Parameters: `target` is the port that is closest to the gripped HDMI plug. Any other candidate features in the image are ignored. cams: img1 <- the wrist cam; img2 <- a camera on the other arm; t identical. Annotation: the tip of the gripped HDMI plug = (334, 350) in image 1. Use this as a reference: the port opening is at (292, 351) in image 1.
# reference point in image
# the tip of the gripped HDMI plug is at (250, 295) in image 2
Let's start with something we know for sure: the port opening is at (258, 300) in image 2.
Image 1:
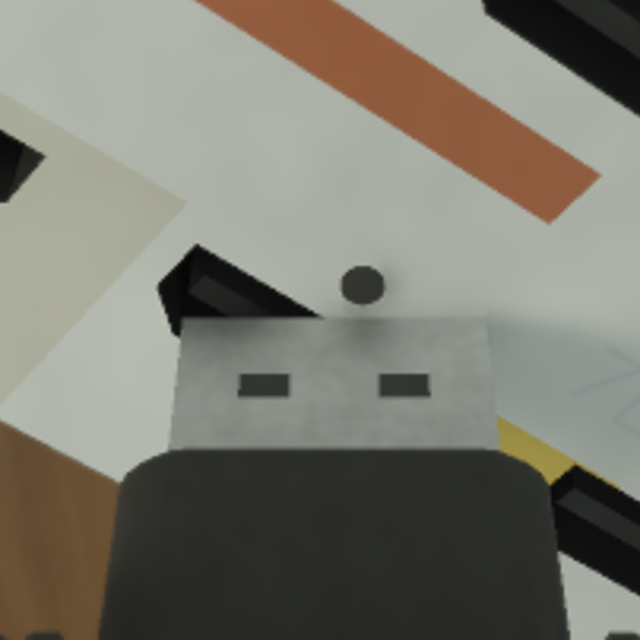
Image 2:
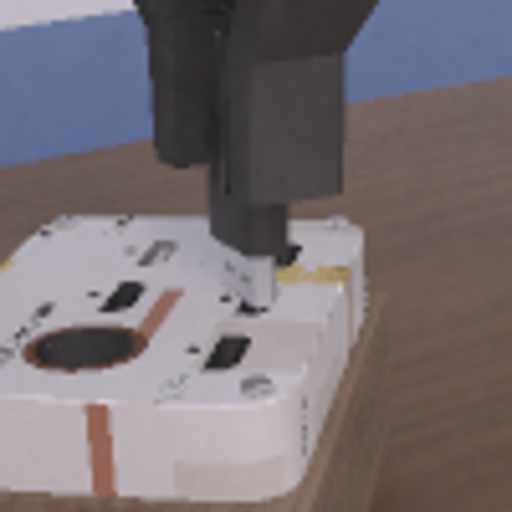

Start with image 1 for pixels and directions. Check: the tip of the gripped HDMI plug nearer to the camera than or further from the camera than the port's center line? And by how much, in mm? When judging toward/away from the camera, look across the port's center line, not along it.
0.4 mm nearer
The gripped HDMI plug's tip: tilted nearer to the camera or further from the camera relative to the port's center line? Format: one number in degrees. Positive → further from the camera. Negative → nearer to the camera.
-1.0
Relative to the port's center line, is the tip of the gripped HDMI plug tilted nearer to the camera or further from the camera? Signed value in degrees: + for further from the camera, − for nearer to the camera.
-1.0
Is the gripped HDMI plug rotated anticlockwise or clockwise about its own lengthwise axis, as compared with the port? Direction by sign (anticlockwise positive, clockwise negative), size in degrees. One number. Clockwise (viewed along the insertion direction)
37.4
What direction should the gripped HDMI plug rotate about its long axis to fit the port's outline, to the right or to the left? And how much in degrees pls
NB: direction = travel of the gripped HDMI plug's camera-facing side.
37.4° right
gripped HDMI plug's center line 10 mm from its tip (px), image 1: (334, 529)
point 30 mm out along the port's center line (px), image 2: (249, 122)
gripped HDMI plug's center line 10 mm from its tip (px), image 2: (248, 237)
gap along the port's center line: 0.2 mm
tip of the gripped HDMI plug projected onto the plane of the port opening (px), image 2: (250, 297)
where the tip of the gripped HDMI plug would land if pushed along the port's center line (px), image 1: (334, 346)
